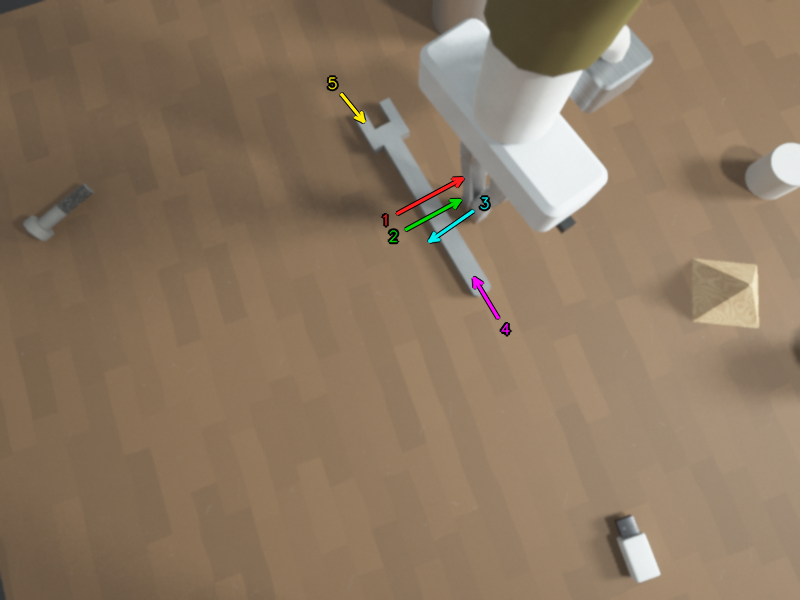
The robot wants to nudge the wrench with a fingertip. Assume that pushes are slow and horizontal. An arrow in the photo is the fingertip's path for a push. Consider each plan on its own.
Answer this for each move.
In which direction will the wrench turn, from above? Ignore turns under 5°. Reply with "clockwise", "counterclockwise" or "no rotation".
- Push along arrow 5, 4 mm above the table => no rotation
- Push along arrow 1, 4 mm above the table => counterclockwise
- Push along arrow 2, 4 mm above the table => counterclockwise
